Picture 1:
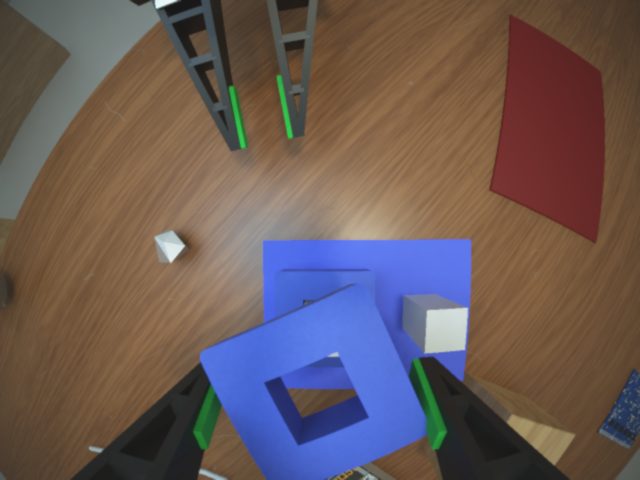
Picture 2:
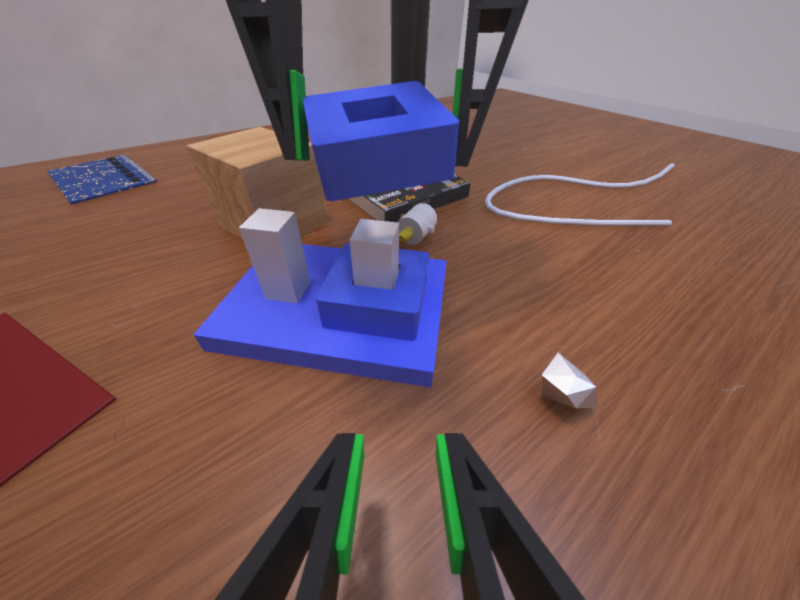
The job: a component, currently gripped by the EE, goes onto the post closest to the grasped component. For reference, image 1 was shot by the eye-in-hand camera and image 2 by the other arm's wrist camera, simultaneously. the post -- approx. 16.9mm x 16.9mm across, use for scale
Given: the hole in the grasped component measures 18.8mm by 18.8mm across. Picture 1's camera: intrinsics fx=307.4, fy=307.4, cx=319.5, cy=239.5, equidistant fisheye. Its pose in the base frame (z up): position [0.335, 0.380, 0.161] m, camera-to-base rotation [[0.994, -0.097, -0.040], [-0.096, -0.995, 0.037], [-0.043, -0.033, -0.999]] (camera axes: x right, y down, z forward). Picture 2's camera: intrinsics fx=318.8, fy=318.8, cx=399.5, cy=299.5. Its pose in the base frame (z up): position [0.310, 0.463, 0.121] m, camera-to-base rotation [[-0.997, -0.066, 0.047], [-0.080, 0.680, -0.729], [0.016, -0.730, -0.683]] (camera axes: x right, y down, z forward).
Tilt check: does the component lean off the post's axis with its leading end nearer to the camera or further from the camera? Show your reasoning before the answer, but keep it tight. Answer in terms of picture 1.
If it were straight, the component would be seen about 24° from end-on
It's seen about 18° from end-on
Its back end leans 24 - 18 = 6° nearer to the camera, so its leading end points further from the camera
=> Further

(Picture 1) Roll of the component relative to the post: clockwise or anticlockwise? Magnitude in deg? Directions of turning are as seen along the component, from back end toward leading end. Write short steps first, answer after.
Across its leading end, its midline runs from [251, 405] to [386, 348]
Matched to the post, that would run from [243, 377] to [391, 377]
So it's rolled about 25° anticlockwise
=> 25 deg anticlockwise

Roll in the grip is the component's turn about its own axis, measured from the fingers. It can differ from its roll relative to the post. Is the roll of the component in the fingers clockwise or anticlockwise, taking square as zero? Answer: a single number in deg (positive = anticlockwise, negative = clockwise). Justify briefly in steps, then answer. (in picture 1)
Across its leading end, its midline runs from [251, 405] to [386, 348]
Square in the fingers, that would run from [243, 377] to [391, 377]
So it's rolled about 25° anticlockwise
=> 25

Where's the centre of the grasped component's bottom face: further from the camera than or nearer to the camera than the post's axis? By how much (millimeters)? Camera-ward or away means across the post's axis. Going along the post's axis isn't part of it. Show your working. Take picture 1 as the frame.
Picture 1: leading end at [317, 380], post at [322, 335]
Picture 2: leading end at [378, 161], post at [375, 230]
Let g be the gap along the axis, d the offset away from picture 1's camera, and s the offset to the right in picture 1
s ≈ 0.1 mm
In picture 1 it looks 13.5 mm out along the axis: 0.27 g + 0.96 d = 13.5
In picture 2 it looks 25.2 mm out along the axis: 0.86 g + 0.48 d + 0.19 s = 25.2
Solving: g = 25.4 mm, d = 6.9 mm
=> 6.9 mm further
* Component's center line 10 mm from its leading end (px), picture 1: [317, 391]
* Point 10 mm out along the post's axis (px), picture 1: [321, 343]
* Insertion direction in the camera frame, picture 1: [0.04, 0.03, 1.00]
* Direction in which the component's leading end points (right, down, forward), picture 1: [0.00, 0.15, 0.99]
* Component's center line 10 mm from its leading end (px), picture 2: [375, 132]
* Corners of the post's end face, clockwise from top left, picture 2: [360, 218], [399, 222], [391, 244], [349, 239]
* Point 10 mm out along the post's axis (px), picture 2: [374, 208]
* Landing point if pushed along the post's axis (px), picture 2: [380, 222]
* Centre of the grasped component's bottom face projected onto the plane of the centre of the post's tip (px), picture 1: [321, 352]
